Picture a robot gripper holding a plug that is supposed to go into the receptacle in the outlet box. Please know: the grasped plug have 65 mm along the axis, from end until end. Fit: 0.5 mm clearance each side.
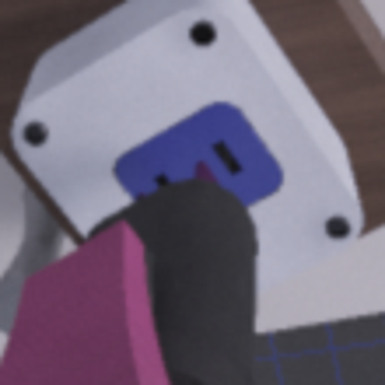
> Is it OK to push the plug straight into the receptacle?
No. Swing the plug's tail end 4° right and 4° away from the camera, pivoting on its tip. Shift the plug 3.3 mm right and 0.9 mm away from the camera. Then push it straight in.

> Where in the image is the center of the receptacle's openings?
(197, 174)

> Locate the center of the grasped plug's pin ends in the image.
(178, 190)

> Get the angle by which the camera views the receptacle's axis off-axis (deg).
30°

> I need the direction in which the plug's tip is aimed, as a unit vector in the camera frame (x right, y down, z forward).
[0.15, -0.33, 0.93]

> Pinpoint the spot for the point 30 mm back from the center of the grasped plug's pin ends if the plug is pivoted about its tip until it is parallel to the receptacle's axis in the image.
(173, 293)
